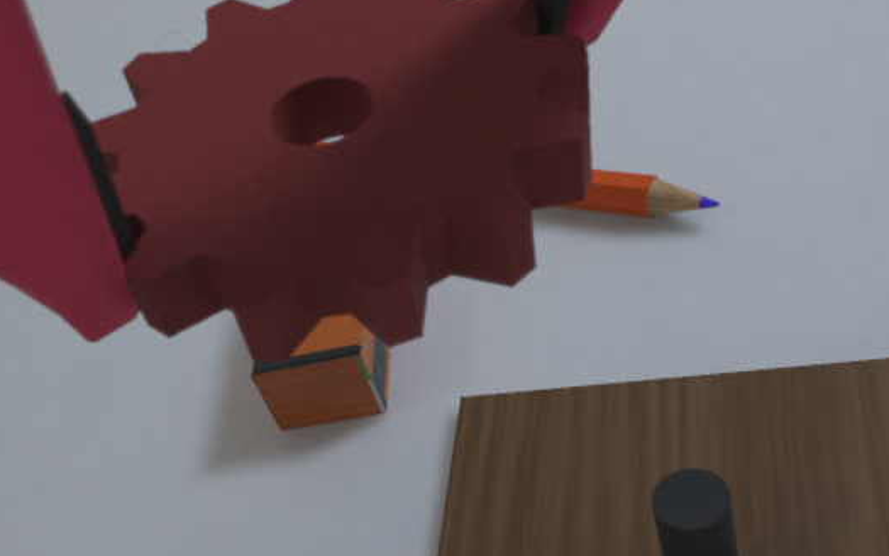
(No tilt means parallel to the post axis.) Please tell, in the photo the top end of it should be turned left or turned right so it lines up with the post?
left
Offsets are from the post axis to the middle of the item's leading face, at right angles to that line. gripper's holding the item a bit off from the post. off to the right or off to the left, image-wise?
to the left
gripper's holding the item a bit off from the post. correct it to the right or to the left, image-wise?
to the right
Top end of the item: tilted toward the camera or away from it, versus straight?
Toward
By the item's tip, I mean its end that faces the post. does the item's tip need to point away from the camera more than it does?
no
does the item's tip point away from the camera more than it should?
yes
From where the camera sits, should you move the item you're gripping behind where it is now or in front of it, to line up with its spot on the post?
In front
